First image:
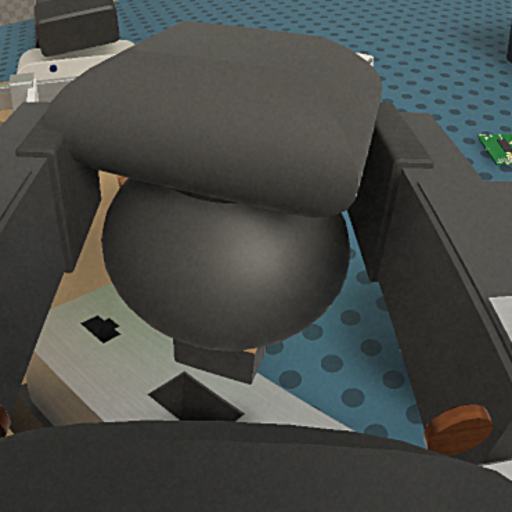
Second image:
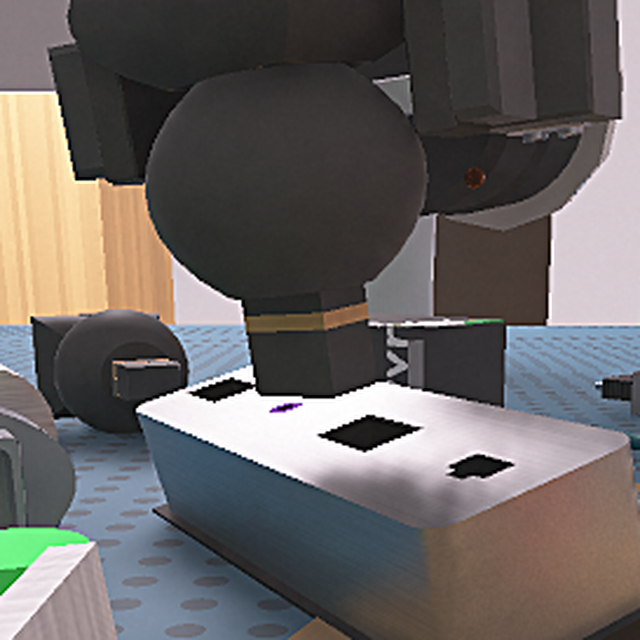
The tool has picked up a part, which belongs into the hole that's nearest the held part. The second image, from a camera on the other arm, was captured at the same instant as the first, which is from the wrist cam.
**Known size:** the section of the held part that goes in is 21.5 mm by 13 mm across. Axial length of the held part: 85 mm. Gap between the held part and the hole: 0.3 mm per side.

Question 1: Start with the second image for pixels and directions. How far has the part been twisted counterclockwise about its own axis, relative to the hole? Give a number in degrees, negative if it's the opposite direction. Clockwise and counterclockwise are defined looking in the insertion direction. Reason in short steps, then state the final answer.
Across its tip, its midline runs from (280, 390) to (354, 391)
Matched to the hole, that would run from (295, 386) to (339, 395)
So it's rolled about 21° counterclockwise
So: 21

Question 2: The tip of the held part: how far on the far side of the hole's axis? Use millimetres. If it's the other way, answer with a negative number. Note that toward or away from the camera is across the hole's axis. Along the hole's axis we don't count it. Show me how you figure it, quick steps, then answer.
The second image: tip at (316, 391), hole at (367, 432)
The first image: tip at (221, 357), hole at (195, 404)
Let g be the gap along the axis, d the offset away from the second image's camera, and s the offset to the right in the second image
s ≈ -8.1 mm
In the second image it looks 10.5 mm out along the axis: 0.96 g + 0.28 d + 0.01 s = 10.5
In the first image it looks 13.6 mm out along the axis: 0.66 g - 0.68 d - 0.33 s = 13.6
Solving: g = 12.2 mm, d = -4.2 mm
So: -4.2

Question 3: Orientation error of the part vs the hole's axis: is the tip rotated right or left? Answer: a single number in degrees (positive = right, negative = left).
-6

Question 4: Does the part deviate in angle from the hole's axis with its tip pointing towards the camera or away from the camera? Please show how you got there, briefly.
If it were straight, the part would be seen about 77° from end-on
It's seen about 81° from end-on
Its tail end leans 81 - 77 = 4° away from the camera, so its tip points towards the camera
So: Towards

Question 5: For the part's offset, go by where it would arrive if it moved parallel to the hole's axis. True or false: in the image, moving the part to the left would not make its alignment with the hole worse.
False

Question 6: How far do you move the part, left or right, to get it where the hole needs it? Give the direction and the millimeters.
8.1 mm right

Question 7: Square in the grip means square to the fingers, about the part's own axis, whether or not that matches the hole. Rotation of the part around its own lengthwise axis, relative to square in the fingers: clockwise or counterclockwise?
Clockwise

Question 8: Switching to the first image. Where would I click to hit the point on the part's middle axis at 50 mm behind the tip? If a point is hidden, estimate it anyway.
(226, 202)

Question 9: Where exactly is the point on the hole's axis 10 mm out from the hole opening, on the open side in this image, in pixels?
(198, 380)

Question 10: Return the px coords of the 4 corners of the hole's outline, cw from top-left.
(149, 394), (184, 372), (242, 413), (208, 440)

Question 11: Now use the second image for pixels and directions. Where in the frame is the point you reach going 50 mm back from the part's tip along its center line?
(277, 126)

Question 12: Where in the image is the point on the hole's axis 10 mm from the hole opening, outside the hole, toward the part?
(356, 386)

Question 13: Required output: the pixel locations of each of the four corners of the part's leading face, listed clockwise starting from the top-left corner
(260, 396), (301, 384), (374, 385), (333, 398)

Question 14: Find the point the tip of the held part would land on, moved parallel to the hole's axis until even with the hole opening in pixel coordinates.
(331, 447)

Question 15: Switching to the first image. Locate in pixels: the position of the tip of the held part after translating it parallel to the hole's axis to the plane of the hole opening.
(216, 387)

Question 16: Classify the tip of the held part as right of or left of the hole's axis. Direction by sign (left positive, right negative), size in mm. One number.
-5.2
